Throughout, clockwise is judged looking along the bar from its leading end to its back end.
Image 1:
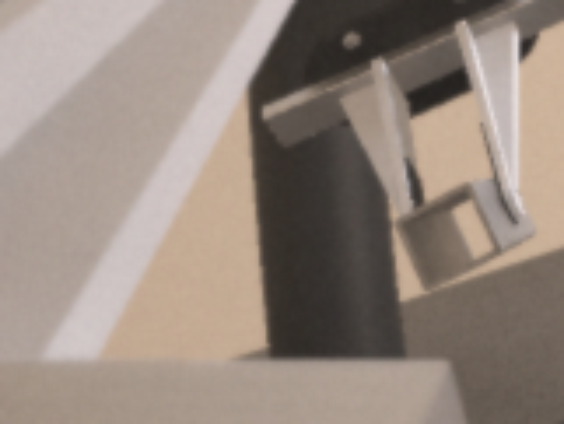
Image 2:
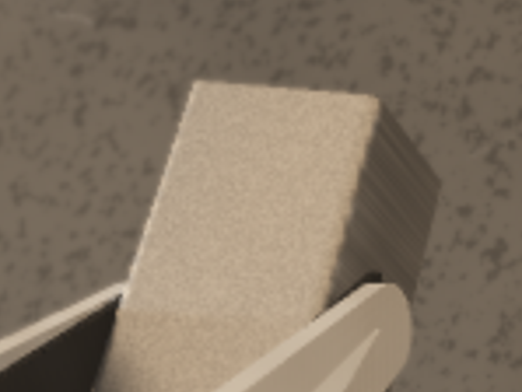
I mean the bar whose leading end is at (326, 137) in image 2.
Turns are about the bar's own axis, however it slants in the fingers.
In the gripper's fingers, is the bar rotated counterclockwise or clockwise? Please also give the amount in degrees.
counterclockwise, 2.0°
